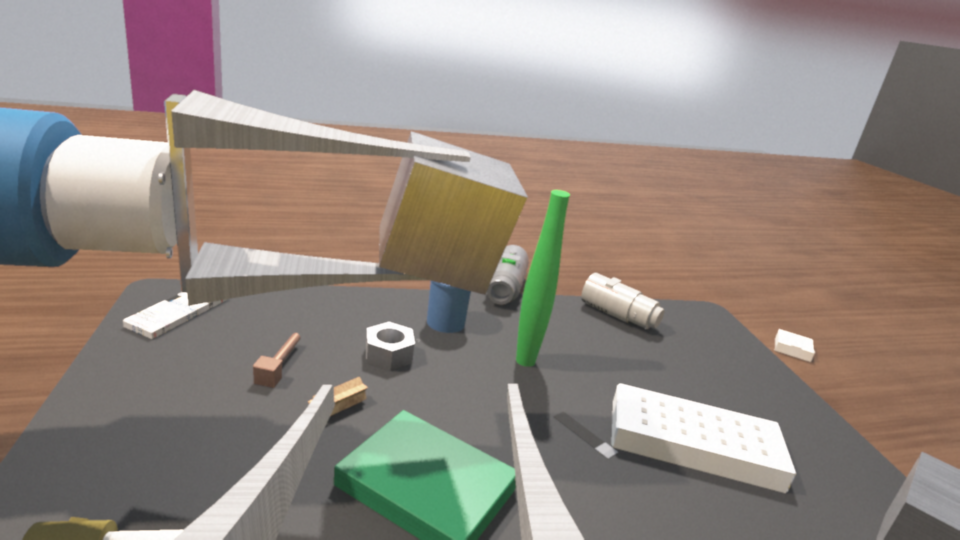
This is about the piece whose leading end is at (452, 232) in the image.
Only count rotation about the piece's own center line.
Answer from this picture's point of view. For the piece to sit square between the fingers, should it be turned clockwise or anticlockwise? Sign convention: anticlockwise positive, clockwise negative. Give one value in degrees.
13

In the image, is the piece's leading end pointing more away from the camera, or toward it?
toward
